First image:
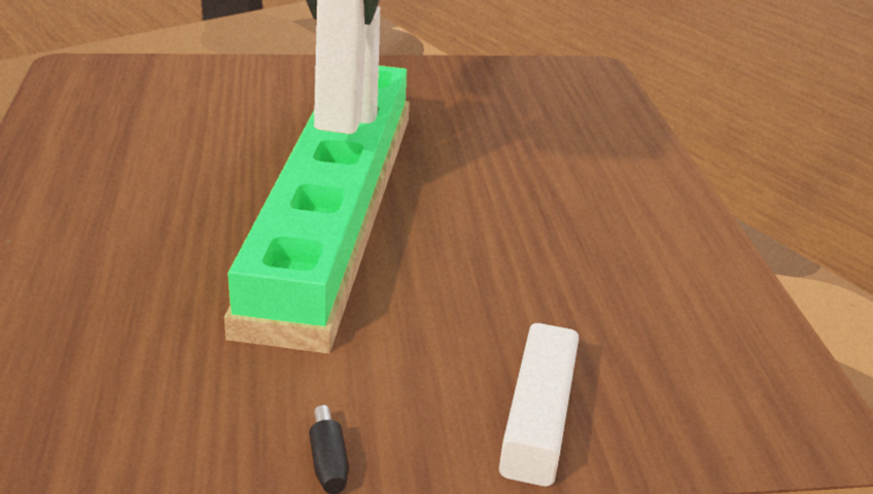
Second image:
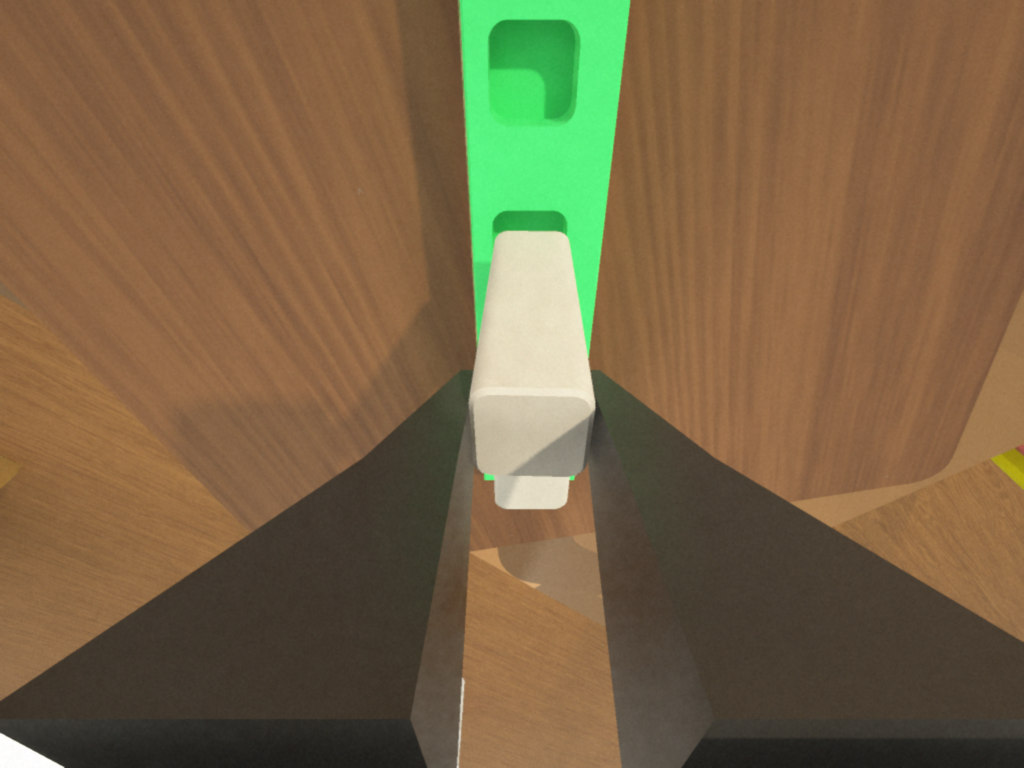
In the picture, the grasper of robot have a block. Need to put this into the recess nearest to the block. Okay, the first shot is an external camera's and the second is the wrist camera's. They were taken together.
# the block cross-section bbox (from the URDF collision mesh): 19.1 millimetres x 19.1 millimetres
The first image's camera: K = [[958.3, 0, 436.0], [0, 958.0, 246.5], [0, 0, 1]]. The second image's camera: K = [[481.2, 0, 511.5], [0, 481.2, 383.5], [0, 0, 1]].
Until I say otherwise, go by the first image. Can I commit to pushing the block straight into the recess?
Not yet. Shift the block 1.1 mm farther from the camera. Then slide it straight in.
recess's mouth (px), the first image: (338, 151)
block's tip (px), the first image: (338, 123)
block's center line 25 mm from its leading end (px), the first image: (340, 72)
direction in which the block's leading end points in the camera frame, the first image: [-0.09, 0.82, 0.56]
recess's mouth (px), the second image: (529, 247)
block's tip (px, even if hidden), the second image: (531, 265)
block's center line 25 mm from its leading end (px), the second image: (531, 312)
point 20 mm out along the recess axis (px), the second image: (531, 277)
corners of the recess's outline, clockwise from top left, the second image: (491, 210), (568, 210), (563, 281), (493, 281)
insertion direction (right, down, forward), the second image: [0.00, -0.61, 0.79]
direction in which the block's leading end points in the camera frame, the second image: [0.03, -0.61, 0.79]
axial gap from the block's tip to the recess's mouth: 15.4 mm
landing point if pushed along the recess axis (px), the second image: (529, 243)
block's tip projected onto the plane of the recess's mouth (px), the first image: (337, 153)
